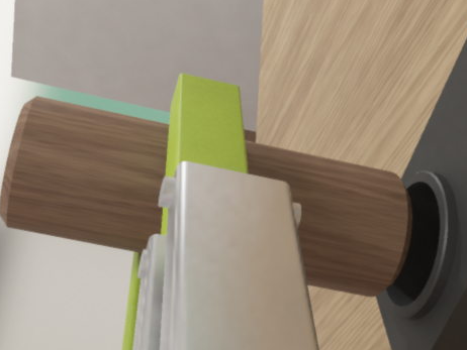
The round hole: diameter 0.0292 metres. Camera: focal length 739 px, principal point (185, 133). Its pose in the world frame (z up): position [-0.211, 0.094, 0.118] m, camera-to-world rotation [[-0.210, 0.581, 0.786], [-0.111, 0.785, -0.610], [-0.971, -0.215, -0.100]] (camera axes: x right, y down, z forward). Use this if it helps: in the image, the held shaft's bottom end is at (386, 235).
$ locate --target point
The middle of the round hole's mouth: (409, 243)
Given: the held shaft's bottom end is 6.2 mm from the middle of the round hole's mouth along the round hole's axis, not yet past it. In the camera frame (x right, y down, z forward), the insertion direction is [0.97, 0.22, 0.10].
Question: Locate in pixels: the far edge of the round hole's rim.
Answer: (385, 237)

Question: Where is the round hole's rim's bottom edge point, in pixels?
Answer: (397, 305)

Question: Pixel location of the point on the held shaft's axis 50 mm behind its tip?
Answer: (173, 192)

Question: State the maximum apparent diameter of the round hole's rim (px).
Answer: 126 px

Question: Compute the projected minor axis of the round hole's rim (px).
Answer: 53 px

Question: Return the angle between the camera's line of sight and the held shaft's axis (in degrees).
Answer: 67.1 deg

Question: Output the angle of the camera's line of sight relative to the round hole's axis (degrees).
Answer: 66.2 deg

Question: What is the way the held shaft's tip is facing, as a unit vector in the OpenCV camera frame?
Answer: [0.97, 0.21, 0.11]

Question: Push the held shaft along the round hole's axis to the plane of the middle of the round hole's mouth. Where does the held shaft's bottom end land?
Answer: (412, 240)

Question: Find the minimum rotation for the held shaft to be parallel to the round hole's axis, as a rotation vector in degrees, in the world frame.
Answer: [1, 0, 0]

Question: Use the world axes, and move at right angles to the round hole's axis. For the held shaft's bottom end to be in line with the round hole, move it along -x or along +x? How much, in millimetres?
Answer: +x, 1.7 mm

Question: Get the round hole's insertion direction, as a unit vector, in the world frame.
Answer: [0.00, 0.00, -1.00]

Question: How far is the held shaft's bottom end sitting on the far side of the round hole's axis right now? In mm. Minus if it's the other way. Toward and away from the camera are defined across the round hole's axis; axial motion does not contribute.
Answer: -1.5

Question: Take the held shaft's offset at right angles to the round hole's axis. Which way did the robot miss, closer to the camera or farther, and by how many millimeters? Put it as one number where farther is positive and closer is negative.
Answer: -1.5 mm

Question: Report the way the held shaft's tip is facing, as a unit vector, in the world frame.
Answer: [0.01, -0.01, -1.00]

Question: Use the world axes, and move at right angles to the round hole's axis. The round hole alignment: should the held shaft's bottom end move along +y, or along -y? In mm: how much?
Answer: -y, 0.3 mm

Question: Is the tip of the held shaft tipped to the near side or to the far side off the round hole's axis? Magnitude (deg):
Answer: far side, 0.8 deg

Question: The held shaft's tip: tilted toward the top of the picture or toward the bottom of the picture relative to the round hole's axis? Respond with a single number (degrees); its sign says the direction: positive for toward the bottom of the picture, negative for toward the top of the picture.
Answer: -0.5

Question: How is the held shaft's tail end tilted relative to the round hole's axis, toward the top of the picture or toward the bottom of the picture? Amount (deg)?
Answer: down, 0.5 deg
